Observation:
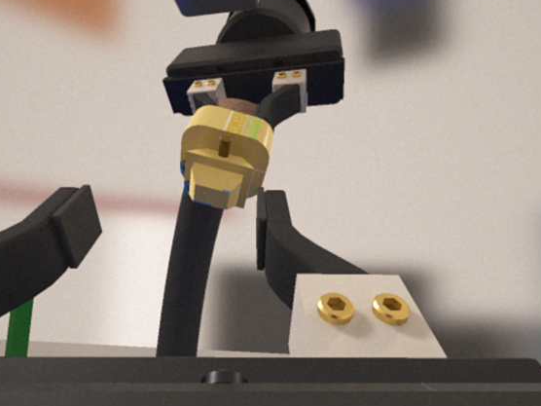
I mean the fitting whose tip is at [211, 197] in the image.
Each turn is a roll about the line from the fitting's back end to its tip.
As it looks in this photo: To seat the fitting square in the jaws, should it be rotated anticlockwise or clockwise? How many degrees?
anticlockwise, 21°
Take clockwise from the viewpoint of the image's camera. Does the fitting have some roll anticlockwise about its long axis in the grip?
no
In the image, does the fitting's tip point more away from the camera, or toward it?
toward
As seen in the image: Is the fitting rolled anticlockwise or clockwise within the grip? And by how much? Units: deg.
clockwise, 21°
